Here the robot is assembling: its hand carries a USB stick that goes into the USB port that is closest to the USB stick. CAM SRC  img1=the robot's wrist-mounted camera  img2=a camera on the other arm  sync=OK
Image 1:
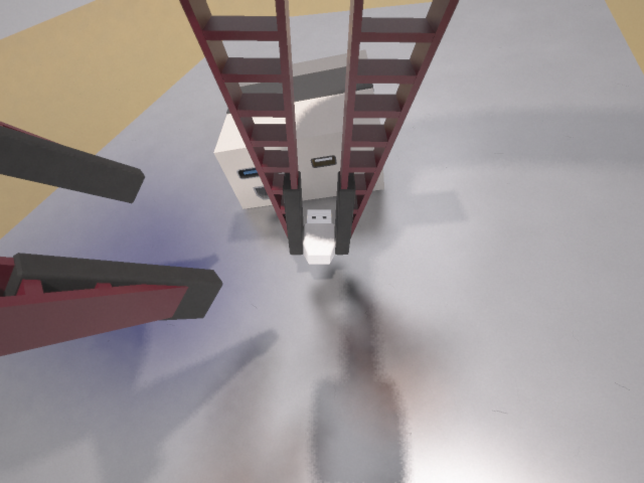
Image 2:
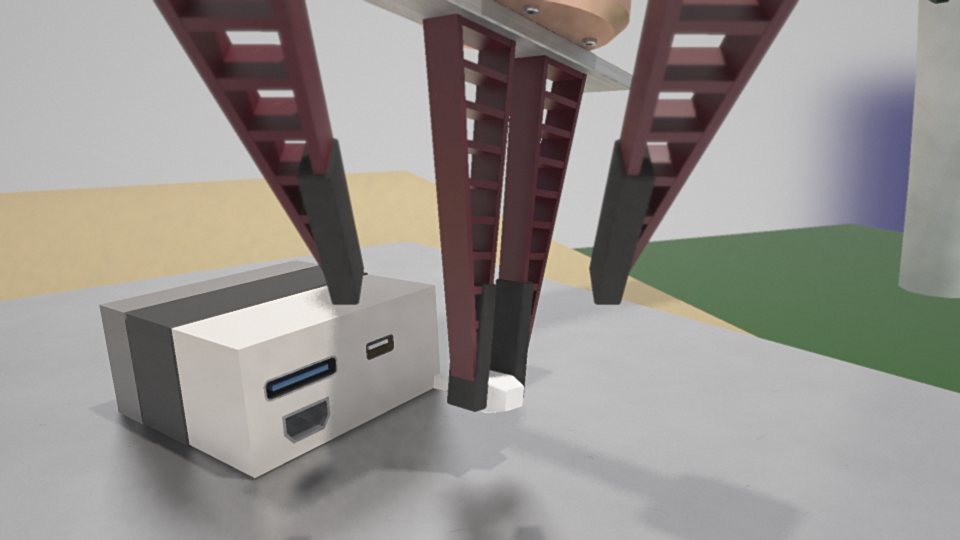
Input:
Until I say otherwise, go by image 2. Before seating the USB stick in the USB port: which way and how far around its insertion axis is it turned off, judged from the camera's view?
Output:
clockwise 11°
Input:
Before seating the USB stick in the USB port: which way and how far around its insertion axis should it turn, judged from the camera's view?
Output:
counterclockwise 11°
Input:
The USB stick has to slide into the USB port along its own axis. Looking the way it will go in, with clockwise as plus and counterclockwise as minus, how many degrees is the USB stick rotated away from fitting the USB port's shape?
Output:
+11°
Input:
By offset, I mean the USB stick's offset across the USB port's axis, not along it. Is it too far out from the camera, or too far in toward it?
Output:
Too far in toward the camera, 1 mm.
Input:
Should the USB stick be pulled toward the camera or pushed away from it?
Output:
pushed
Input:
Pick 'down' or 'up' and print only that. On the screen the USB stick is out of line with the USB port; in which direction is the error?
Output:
down
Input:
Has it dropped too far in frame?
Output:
Yes
